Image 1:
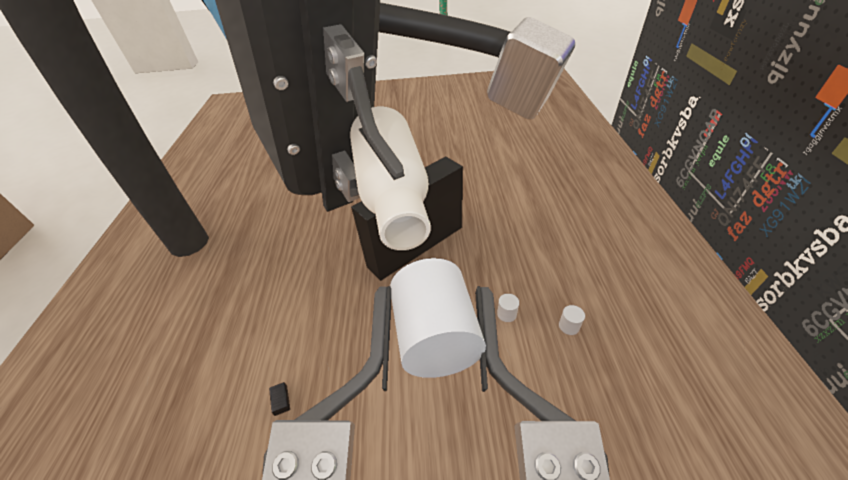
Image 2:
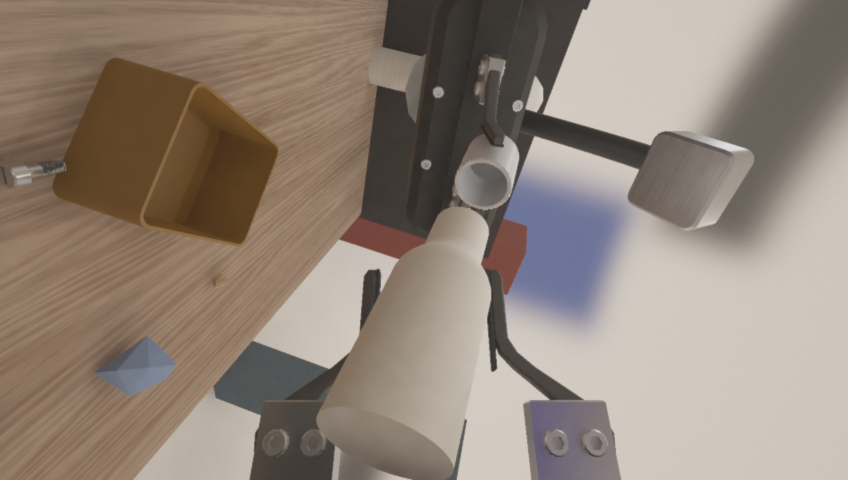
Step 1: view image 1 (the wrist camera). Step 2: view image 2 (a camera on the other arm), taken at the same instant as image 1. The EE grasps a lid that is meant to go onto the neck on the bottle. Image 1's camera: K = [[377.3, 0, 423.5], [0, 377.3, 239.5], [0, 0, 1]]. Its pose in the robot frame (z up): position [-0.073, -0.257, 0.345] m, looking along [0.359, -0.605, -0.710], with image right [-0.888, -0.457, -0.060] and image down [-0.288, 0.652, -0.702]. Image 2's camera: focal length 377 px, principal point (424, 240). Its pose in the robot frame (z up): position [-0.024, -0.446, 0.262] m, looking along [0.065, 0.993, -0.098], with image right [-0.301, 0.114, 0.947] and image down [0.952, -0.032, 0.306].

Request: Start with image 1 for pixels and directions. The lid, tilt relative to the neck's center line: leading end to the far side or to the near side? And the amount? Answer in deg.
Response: 0°
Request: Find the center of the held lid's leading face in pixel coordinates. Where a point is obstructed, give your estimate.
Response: (426, 283)
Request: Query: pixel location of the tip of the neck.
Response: (405, 232)
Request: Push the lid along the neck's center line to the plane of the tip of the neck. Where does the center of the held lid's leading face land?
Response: (410, 227)
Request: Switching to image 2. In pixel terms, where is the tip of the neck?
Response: (461, 228)
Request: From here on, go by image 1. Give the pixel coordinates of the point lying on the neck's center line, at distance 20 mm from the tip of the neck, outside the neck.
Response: (417, 278)
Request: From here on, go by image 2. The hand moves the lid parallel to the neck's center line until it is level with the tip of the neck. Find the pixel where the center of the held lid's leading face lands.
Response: (468, 226)
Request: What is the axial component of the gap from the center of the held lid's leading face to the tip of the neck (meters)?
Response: 0.0238 m
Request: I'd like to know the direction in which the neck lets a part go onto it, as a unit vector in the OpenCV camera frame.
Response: [-0.29, 0.62, -0.73]
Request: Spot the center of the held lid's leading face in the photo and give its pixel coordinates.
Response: (482, 185)
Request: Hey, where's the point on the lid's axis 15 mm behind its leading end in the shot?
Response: (489, 165)
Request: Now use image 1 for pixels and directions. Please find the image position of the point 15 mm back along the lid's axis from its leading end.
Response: (437, 329)
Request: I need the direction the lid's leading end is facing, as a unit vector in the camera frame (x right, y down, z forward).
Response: [-0.18, -0.68, 0.71]
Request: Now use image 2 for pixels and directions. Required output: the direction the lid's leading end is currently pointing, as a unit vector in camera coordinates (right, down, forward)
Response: [-0.29, 0.60, -0.74]
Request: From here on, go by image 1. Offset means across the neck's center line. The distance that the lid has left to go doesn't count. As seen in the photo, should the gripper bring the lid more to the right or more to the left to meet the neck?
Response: It should bring it more to the left.
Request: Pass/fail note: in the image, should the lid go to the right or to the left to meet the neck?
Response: To the left
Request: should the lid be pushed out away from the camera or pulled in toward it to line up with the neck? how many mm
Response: pushed out away from the camera, 1.6 mm
